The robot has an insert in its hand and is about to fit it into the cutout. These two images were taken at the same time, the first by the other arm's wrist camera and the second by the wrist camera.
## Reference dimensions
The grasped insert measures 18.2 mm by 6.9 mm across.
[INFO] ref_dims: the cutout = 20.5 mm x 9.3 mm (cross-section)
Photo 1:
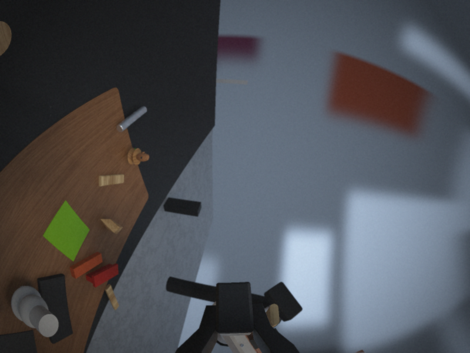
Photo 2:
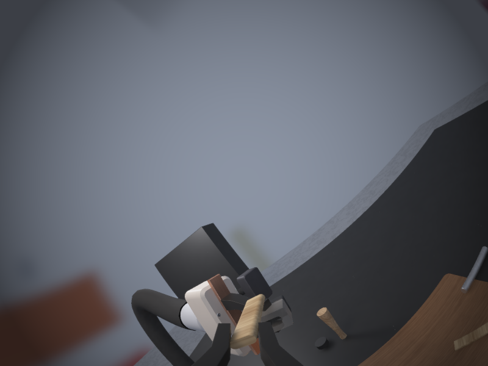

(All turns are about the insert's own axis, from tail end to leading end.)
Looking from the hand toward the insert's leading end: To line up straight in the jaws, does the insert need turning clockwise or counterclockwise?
clockwise
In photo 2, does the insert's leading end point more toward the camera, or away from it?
away
